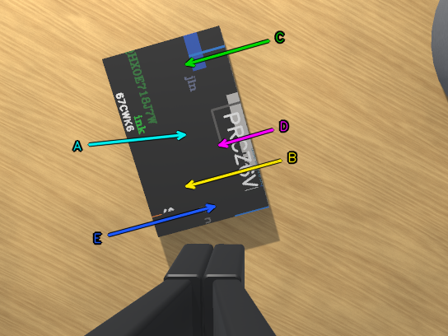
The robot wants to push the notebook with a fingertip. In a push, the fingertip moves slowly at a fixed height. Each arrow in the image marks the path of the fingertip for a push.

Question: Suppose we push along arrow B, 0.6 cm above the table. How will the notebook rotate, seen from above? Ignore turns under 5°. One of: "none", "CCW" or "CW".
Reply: CW
